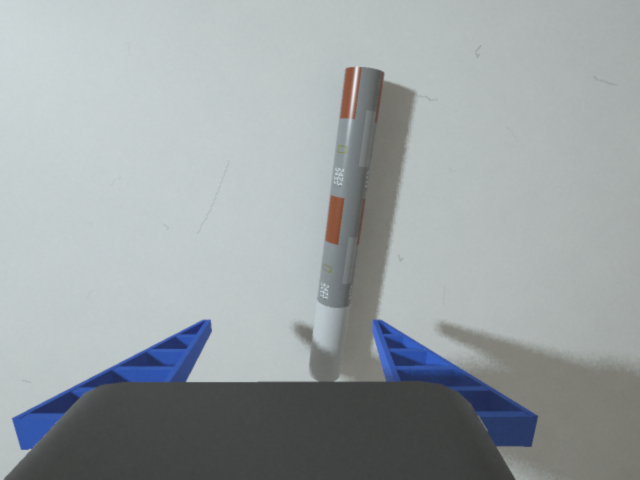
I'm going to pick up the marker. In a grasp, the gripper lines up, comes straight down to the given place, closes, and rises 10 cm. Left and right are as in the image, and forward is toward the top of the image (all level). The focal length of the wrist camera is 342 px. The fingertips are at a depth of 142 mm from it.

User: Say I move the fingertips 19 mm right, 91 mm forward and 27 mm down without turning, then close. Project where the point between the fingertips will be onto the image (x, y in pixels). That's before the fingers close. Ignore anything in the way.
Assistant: [336, 99]

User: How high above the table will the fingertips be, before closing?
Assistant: 2 mm

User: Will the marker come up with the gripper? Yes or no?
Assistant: Yes
